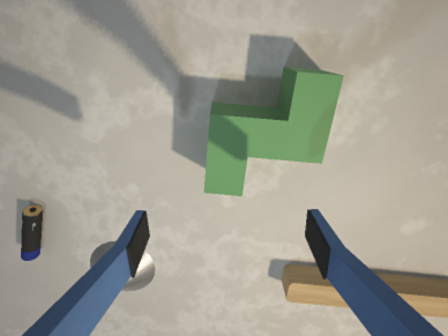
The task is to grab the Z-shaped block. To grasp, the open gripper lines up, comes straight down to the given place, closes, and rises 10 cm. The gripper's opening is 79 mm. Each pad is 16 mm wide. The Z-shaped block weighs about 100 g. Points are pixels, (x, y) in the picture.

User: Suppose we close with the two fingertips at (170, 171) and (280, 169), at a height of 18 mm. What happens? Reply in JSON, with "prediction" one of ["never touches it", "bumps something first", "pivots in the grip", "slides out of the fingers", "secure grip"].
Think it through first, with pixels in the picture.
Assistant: Way in: clear.
The fingers overlap it by 14 mm from their tips.
Width at the pads: 27 mm
Once gripped, the pads press on it head-on.
Weight: about 100 g
Center of mass: (263, 130), 39 mm horizontally from the middle of where it's gripped
The pads can hold that.
Answer: {"prediction": "secure grip"}
